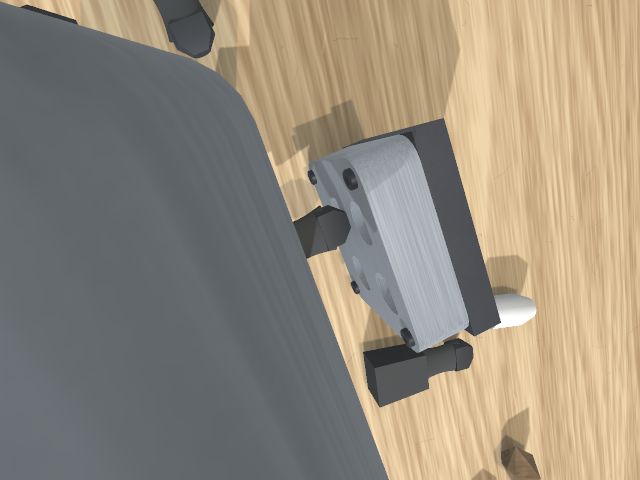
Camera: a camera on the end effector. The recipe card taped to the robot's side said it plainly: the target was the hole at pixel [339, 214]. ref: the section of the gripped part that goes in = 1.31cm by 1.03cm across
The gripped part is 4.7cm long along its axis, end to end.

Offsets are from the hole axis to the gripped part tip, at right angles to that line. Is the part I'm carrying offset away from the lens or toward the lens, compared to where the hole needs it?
It's offset toward the lens.
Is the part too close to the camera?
Yes.
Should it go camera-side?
No.
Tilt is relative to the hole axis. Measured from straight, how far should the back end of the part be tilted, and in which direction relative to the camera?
4°, away from the camera
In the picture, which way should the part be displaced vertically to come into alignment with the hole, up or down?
Up
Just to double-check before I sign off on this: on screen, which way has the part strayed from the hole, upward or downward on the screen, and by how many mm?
Downward, 2 mm
